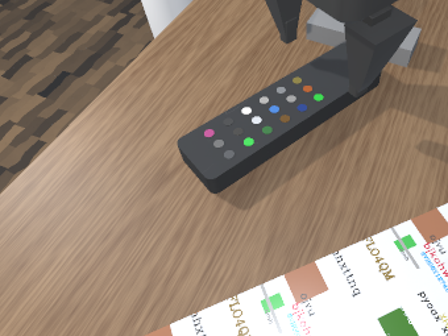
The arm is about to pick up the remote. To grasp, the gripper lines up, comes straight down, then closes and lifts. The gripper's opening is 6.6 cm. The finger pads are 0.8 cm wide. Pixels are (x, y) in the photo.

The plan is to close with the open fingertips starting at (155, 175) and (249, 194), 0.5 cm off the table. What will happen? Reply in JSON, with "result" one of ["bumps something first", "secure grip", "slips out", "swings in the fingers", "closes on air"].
{"result": "slips out"}
